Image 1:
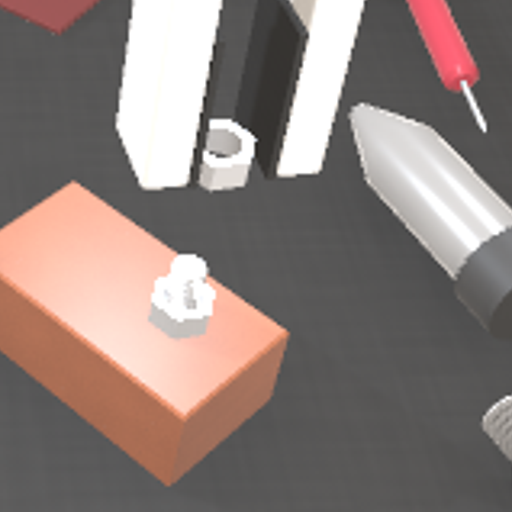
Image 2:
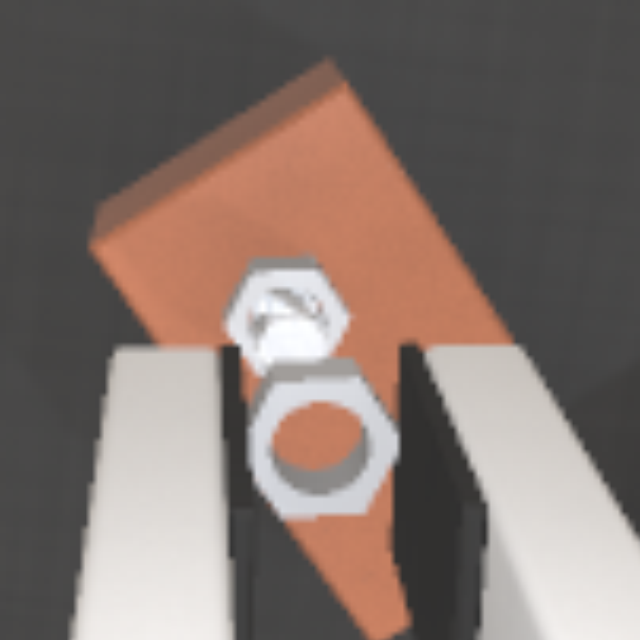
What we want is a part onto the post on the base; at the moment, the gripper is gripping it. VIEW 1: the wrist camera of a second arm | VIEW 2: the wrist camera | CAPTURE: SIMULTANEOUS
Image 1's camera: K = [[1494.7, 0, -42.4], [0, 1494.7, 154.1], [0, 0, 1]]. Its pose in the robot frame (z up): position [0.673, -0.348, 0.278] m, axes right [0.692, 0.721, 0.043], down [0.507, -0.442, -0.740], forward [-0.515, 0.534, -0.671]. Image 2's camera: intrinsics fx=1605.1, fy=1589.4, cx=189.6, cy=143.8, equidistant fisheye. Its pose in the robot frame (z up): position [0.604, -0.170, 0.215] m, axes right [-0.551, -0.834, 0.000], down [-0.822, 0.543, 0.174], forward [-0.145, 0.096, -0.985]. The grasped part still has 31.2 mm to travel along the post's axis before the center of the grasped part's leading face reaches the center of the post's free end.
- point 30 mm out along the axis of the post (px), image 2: [312, 441]

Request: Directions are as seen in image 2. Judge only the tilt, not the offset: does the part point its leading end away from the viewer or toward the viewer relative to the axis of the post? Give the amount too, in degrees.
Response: 2° away
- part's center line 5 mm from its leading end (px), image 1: [219, 149]
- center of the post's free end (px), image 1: [189, 266]
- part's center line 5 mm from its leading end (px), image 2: [318, 442]
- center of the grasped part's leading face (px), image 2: [314, 424]

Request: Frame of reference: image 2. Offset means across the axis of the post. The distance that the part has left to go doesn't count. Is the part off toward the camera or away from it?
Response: toward

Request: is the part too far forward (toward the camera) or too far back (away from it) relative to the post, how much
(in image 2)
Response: too far forward, 2.0 mm
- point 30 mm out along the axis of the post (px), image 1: [211, 164]
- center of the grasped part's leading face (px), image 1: [215, 167]
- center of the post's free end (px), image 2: [292, 346]
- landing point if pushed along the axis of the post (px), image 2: [293, 328]
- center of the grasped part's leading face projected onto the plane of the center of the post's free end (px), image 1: [192, 273]

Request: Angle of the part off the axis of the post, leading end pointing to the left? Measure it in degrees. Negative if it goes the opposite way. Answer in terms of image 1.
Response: 1
